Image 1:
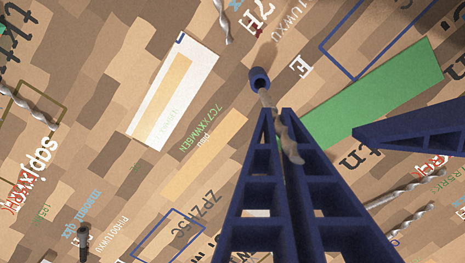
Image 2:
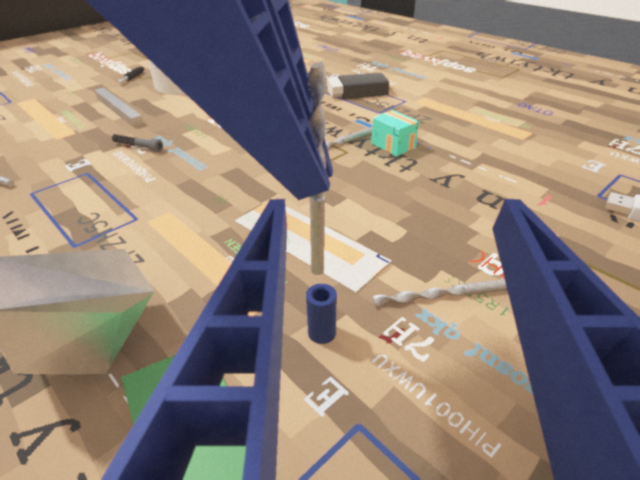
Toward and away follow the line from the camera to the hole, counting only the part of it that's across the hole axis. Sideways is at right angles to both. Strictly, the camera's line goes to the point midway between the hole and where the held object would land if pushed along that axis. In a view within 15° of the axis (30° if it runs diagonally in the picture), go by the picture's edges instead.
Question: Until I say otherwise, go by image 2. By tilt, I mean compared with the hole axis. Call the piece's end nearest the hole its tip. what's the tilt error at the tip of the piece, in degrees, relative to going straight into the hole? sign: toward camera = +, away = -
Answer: -1.9°
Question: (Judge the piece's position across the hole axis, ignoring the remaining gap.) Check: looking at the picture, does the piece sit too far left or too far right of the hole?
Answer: Too far left
